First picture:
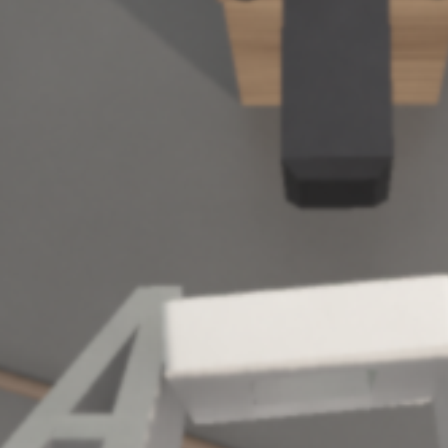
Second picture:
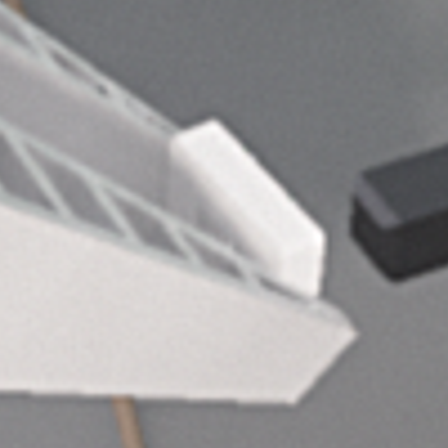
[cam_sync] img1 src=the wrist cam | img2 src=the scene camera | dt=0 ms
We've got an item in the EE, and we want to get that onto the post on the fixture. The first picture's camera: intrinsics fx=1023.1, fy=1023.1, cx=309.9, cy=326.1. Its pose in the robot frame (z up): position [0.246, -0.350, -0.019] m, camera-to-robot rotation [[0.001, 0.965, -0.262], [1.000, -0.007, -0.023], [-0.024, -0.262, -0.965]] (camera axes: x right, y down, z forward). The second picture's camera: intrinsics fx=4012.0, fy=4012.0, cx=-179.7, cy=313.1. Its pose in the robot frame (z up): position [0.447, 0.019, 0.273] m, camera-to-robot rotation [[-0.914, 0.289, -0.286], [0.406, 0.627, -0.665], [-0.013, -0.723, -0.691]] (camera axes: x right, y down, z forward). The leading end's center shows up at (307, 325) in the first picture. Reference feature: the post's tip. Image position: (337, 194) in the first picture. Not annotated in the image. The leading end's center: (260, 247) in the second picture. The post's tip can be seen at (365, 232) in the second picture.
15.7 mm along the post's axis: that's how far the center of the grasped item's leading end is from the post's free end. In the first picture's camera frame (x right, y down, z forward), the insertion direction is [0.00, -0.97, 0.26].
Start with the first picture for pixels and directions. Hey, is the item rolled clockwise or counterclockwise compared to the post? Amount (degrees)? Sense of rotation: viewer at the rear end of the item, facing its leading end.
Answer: Clockwise, 1 degree
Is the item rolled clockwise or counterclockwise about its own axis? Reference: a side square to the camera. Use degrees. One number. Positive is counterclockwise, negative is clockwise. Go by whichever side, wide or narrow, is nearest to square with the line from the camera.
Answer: -1
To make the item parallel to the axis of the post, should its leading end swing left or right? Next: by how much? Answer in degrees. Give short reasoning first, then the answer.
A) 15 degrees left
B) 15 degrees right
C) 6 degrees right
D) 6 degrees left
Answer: Leading end at (307, 325)
10 mm back along its center line: (315, 414)
If it were straight, that would be at (307, 414)
The difference has a component of 8.8 px right
At about 9.2 px/mm, that's 8.8 / 9.2 = 1.0 mm
Its rear end leans asin(1.0 / 10) = 6° that way, so its leading end points left
So: C
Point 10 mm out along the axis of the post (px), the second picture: (305, 251)
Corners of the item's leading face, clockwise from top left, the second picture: (213, 117), (325, 235), (307, 378), (199, 259)
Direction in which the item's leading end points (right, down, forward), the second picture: [0.87, -0.34, 0.35]
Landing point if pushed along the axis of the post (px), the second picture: (353, 217)
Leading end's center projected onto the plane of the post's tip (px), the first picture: (307, 194)
